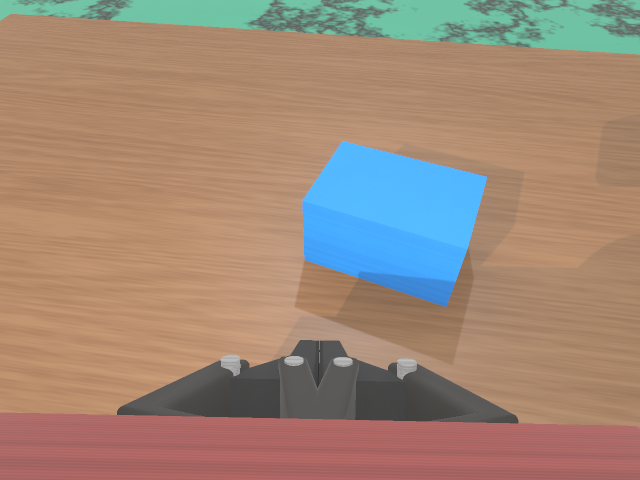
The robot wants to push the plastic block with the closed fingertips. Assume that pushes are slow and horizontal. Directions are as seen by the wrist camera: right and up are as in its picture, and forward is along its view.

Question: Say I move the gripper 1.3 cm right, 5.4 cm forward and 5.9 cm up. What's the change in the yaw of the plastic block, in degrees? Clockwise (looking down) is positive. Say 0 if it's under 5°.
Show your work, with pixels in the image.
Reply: The push goes from [319, 374] to [351, 191].
In the image, it goes mostly up.
The center of mass is at [392, 220].
The push's line passes left of the center of mass.
Pushing up, left of the center of mass, turns it clockwise.
Answer: 30
